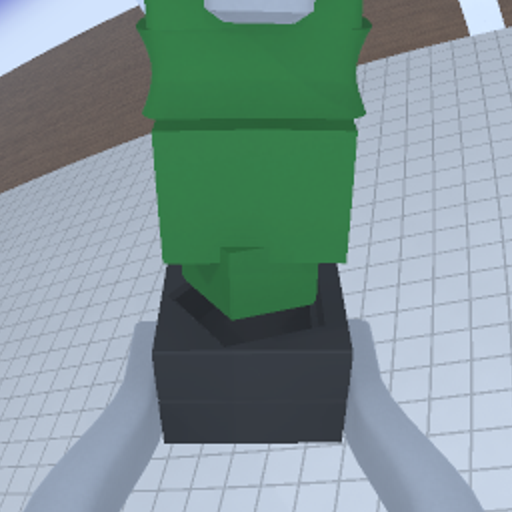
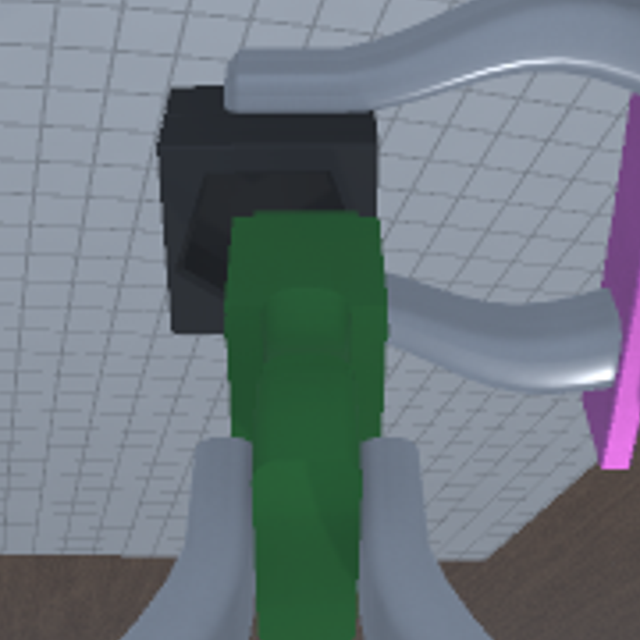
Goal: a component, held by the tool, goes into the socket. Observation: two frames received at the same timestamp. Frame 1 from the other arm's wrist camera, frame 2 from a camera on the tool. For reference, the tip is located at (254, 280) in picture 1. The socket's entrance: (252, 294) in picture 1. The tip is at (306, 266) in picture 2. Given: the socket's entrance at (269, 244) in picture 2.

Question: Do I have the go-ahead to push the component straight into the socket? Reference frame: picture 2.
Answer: No. Move the component 0.0056 m left. Then slide it straight in.
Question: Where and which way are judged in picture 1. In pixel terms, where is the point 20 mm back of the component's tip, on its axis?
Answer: (254, 175)
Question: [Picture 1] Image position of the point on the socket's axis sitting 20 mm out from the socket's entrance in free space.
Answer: (251, 199)
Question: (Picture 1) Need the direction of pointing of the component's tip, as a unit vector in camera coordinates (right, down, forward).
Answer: [0.01, 0.75, 0.66]
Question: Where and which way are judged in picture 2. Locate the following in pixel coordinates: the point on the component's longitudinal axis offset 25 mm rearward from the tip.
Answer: (306, 365)
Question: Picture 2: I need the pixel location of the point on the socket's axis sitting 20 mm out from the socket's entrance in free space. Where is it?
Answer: (266, 317)
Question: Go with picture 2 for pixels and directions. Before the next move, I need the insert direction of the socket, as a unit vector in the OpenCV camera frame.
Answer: [0.01, -0.70, 0.71]
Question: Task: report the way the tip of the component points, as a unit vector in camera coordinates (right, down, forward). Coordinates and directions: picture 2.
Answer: [0.01, -0.70, 0.72]
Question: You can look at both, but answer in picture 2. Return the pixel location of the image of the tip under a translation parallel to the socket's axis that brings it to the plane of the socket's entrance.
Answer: (306, 242)
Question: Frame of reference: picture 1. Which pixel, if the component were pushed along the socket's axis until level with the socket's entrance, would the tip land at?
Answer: (254, 312)
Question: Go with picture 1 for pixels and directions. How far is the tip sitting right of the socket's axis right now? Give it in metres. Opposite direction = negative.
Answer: 0.0004
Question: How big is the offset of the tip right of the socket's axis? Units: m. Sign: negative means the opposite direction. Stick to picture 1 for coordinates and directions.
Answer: 0.0004
